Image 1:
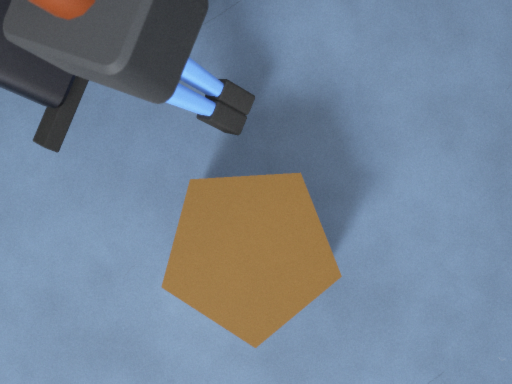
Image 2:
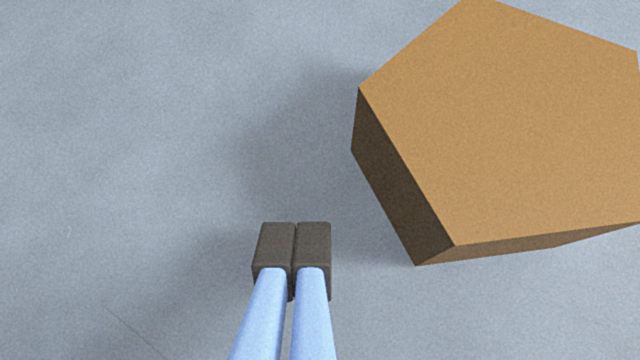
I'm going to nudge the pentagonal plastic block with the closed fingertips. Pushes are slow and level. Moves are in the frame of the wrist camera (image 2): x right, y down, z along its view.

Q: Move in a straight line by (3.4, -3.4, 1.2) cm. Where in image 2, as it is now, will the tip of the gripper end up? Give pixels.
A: (399, 134)

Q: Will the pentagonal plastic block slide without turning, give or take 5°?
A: No

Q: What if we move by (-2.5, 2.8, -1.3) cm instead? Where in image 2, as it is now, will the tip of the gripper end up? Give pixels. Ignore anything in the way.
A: (202, 352)

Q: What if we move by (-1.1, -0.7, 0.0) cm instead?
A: (260, 216)

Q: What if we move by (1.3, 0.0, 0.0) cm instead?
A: (340, 240)
